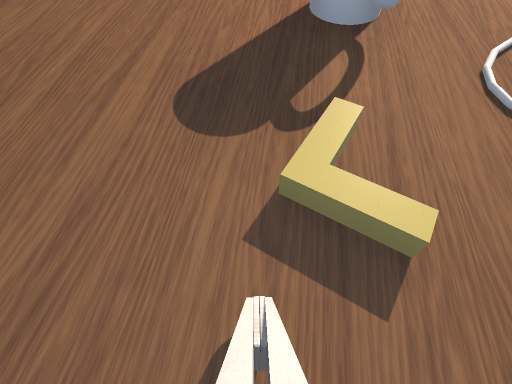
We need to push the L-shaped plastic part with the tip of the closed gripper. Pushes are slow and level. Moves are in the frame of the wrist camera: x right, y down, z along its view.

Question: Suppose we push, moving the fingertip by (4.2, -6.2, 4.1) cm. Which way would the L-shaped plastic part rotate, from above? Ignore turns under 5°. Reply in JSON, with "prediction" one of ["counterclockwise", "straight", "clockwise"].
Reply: {"prediction": "clockwise"}
